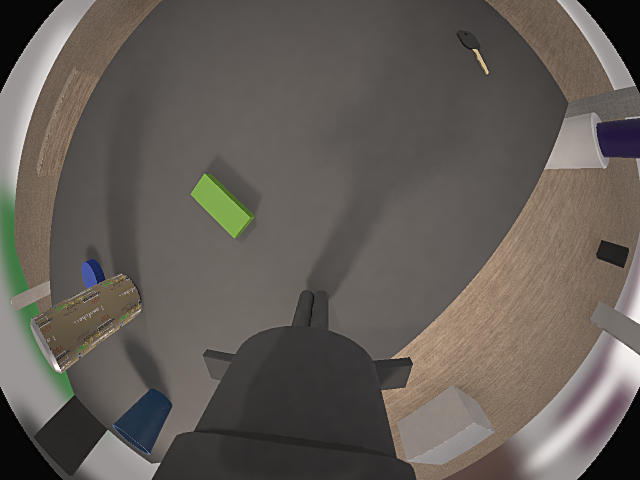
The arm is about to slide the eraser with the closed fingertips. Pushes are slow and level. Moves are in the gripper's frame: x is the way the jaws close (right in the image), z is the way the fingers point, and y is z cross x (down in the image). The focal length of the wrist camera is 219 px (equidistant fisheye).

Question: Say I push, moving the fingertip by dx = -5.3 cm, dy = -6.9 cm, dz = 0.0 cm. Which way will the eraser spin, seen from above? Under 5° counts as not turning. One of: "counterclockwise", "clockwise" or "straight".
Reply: counterclockwise
